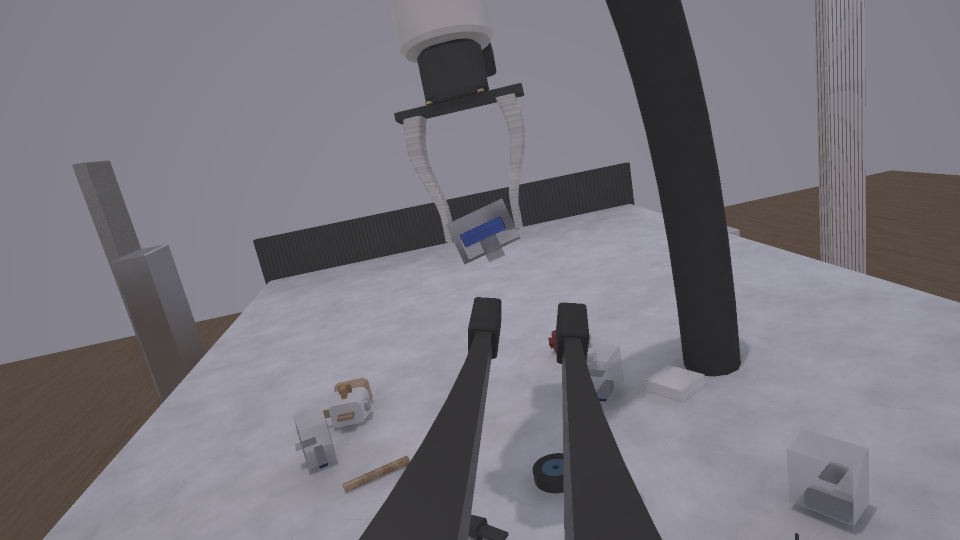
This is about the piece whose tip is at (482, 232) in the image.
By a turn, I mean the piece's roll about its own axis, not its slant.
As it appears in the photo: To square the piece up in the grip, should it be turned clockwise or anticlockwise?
Clockwise

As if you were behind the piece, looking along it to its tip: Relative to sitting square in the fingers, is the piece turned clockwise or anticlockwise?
Clockwise

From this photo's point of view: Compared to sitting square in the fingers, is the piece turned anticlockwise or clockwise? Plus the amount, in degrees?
Anticlockwise, 14°

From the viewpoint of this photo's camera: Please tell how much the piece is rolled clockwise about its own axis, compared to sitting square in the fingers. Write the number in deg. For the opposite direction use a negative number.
-14
